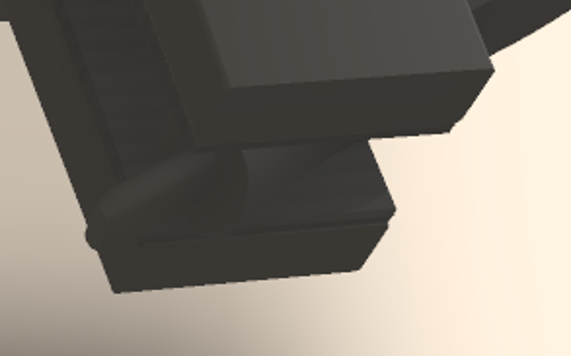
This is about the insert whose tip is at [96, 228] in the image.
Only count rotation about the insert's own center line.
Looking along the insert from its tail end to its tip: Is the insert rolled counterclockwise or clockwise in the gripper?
clockwise
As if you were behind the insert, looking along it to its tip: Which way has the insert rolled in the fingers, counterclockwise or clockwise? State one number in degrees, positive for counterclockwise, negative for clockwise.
-10
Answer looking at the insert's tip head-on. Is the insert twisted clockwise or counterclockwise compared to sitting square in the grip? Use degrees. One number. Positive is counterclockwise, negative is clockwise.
+10
